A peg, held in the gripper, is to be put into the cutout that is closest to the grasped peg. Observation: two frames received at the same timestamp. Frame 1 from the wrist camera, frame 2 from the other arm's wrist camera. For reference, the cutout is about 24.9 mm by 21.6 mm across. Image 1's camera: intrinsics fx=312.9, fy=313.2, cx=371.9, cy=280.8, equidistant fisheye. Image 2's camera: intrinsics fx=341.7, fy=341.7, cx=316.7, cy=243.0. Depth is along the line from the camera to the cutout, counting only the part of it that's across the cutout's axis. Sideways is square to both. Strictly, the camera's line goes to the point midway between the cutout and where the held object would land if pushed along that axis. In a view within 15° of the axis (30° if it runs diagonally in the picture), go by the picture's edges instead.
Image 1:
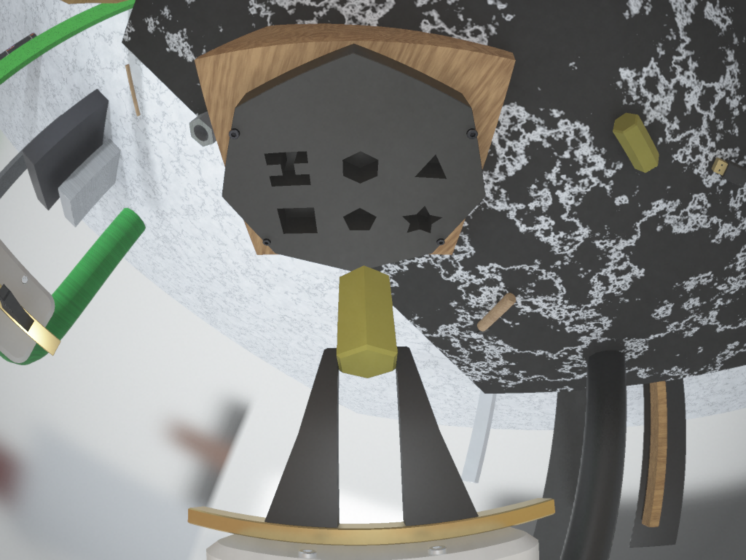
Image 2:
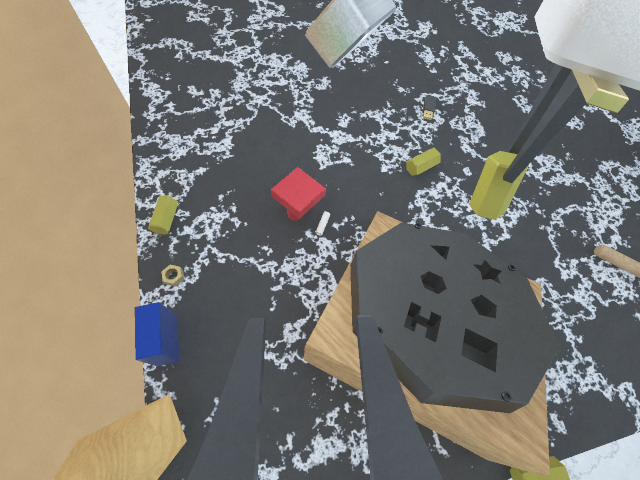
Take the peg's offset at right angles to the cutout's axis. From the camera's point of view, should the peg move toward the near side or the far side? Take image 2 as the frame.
Toward the near side.
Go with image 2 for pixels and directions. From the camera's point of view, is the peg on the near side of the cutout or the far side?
The far side.
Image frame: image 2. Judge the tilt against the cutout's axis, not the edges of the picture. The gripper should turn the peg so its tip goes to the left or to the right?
So the tip goes to the left.
